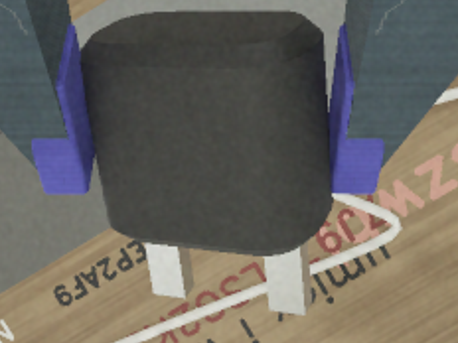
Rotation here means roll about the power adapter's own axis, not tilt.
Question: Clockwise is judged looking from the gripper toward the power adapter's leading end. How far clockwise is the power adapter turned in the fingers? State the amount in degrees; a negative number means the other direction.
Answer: 21
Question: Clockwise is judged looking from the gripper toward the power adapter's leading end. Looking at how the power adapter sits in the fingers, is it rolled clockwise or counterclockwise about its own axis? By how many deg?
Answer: Clockwise, 21°
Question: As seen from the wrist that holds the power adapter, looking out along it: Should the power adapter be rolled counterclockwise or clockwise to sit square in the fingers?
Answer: Counterclockwise
